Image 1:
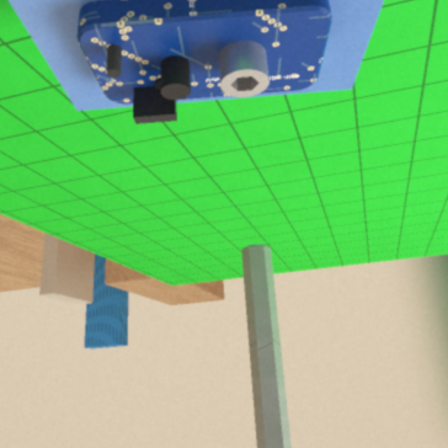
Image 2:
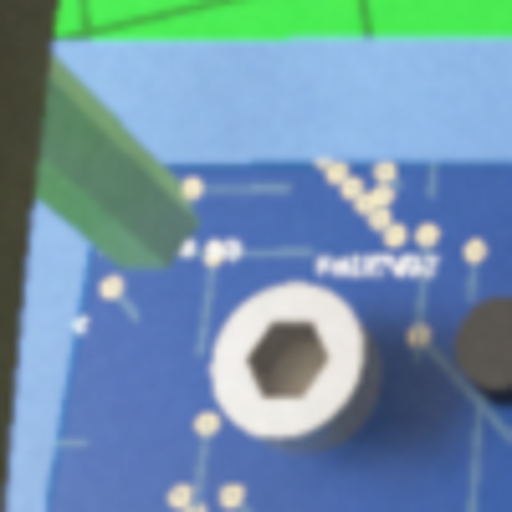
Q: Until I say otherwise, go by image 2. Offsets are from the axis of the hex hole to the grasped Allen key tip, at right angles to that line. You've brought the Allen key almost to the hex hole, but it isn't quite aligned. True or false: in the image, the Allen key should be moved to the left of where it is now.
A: True

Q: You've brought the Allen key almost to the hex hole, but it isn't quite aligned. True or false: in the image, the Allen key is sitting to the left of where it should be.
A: False

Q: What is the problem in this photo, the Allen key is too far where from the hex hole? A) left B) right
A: B
